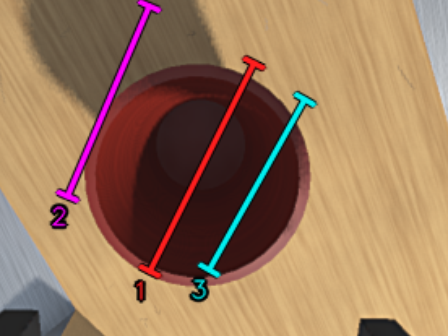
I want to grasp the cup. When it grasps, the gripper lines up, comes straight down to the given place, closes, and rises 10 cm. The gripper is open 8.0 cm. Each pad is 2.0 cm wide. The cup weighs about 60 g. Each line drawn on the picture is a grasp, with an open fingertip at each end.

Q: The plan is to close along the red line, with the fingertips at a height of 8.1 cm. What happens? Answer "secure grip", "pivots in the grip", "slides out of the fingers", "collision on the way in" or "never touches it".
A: secure grip
